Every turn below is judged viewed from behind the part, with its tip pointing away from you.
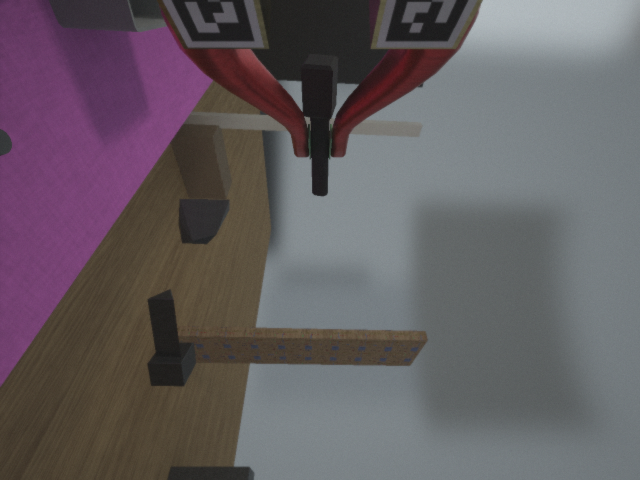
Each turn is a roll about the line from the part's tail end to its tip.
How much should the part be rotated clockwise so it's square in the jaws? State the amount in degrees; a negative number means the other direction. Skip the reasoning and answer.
-11.6
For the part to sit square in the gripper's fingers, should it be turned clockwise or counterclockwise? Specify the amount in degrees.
counterclockwise, 11.6°
